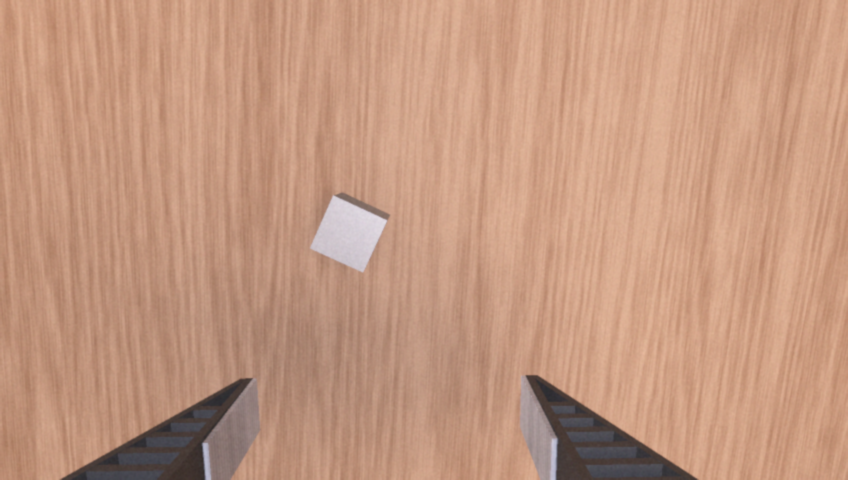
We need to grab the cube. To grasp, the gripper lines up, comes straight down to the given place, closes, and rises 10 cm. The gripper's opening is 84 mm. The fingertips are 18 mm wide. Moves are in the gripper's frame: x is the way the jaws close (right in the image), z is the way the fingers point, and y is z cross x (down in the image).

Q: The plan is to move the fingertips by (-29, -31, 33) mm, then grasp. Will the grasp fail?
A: Yes
